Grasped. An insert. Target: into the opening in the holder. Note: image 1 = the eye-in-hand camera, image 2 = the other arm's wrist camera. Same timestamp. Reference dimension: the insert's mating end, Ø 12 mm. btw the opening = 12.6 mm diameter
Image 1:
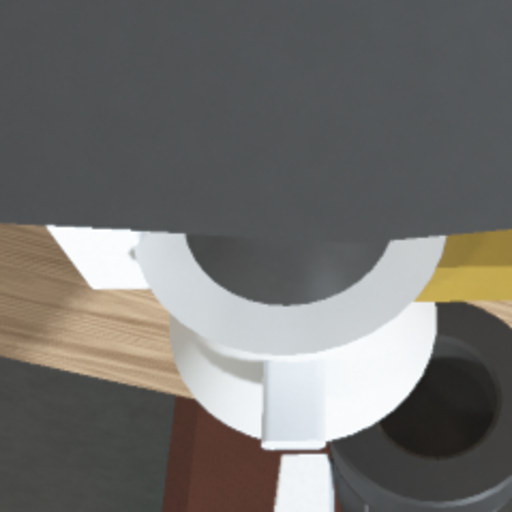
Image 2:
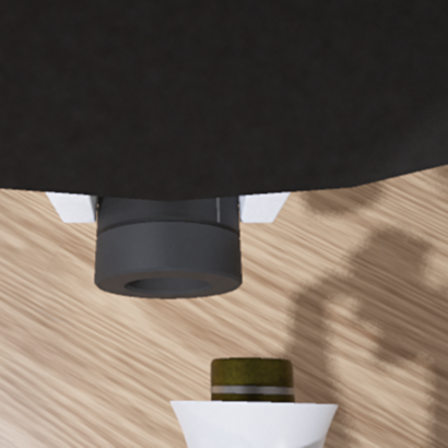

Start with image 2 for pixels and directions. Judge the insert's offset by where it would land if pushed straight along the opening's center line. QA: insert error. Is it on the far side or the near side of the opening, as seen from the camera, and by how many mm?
Far side, 2.0 mm
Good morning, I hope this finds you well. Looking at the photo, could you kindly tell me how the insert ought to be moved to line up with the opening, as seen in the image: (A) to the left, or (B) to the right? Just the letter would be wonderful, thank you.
A
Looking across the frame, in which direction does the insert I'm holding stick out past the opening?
To the right.
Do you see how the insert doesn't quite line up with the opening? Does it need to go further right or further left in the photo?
It needs to go further left.
